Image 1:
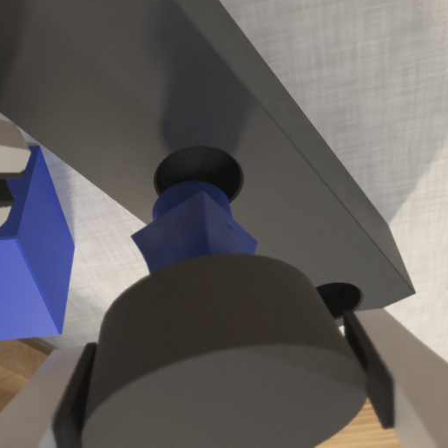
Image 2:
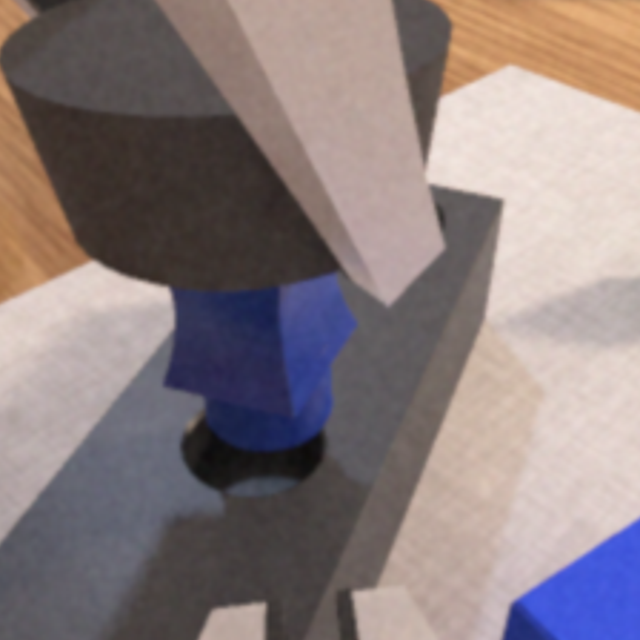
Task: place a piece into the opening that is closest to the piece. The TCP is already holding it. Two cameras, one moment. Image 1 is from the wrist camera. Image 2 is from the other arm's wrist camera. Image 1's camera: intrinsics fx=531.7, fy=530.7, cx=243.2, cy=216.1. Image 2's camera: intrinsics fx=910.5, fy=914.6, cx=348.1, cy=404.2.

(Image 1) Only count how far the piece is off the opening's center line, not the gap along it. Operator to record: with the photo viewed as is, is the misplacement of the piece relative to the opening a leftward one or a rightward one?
Leftward

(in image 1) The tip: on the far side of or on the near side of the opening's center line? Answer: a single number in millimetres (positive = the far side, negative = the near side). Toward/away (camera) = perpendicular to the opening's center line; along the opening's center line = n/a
+1.6

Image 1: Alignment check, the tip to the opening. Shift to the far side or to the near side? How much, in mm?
near side, 1.6 mm

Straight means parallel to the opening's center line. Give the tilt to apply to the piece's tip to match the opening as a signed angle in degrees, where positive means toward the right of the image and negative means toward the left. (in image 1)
+5°

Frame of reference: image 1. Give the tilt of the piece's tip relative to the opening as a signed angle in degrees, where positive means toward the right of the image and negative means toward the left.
-5°
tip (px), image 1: (190, 208)
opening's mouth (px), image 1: (199, 181)
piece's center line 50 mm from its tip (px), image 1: (226, 400)
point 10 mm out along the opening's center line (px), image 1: (201, 209)
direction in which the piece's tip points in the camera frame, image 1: [-0.20, -0.70, 0.69]
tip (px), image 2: (269, 410)
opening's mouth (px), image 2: (254, 441)
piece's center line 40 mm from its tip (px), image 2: (241, 153)
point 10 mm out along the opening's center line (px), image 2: (251, 393)
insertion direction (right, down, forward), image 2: [-0.03, 0.73, 0.68]
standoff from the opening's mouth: 7.8 mm
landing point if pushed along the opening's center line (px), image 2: (271, 447)
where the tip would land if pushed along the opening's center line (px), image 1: (189, 187)

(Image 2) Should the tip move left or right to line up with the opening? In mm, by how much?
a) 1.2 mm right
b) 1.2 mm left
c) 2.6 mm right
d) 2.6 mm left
d

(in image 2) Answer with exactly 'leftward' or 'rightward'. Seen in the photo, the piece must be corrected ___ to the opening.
leftward

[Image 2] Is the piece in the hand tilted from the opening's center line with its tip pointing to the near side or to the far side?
near side
